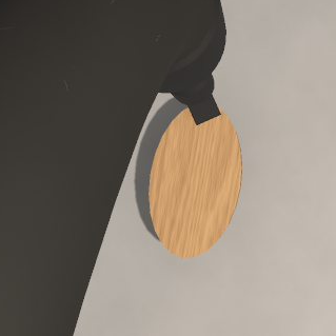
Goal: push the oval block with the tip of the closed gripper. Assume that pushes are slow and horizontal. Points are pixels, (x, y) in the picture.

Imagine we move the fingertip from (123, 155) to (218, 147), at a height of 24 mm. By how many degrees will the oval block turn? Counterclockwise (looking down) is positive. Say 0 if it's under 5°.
-44
